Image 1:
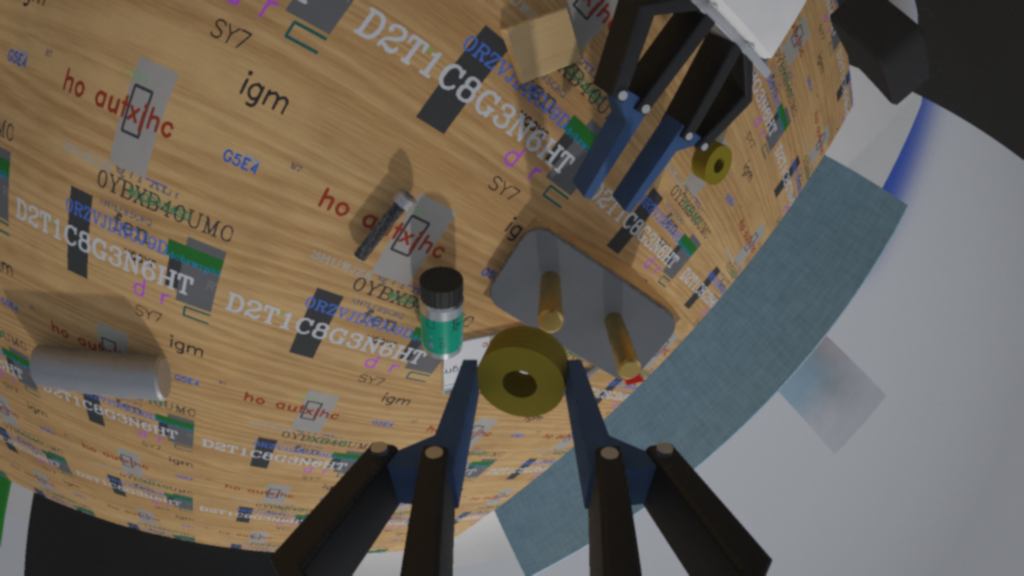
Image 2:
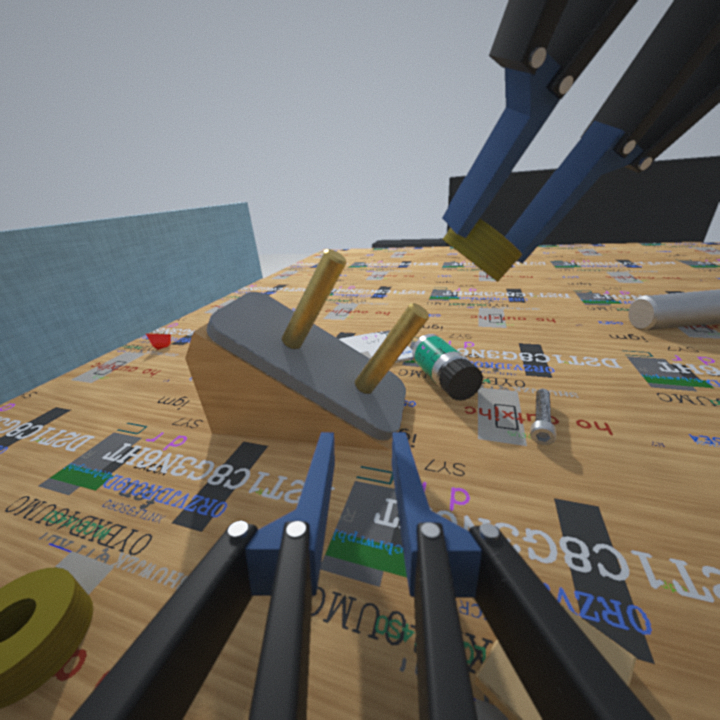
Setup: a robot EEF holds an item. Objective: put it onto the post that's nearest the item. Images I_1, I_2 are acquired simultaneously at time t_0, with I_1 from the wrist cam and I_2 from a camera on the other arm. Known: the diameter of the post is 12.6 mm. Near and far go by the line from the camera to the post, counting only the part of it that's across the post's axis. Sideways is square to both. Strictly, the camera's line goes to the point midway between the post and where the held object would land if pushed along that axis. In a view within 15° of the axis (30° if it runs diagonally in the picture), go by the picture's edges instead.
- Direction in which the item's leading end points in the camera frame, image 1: [0.20, -0.40, 0.90]
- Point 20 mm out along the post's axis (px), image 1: [550, 342]
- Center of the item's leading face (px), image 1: [526, 361]
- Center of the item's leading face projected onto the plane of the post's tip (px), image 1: [530, 327]
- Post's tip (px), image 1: [550, 322]
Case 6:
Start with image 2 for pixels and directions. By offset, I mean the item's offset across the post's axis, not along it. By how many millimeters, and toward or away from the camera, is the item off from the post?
8 mm away from the camera.
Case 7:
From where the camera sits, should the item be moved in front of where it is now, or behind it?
in front
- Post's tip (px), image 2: [420, 309]
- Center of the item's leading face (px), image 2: [469, 260]
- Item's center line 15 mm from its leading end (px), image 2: [492, 233]
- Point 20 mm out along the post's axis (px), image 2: [445, 276]
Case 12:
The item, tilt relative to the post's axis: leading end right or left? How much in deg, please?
Left, 2 deg
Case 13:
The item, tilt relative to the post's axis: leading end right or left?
Left
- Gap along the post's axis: 31 mm
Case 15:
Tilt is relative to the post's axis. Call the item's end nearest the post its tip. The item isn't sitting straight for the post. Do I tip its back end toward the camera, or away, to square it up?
Toward
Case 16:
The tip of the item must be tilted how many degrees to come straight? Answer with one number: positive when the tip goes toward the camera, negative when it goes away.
-8°
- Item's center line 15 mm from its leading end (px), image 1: [519, 384]
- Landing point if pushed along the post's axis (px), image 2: [431, 310]
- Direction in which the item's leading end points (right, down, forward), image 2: [-0.57, 0.72, 0.39]
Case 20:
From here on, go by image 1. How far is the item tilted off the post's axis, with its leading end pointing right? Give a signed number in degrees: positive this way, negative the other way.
7
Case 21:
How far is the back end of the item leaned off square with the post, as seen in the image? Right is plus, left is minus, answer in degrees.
-7°
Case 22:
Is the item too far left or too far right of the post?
left
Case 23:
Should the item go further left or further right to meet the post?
right
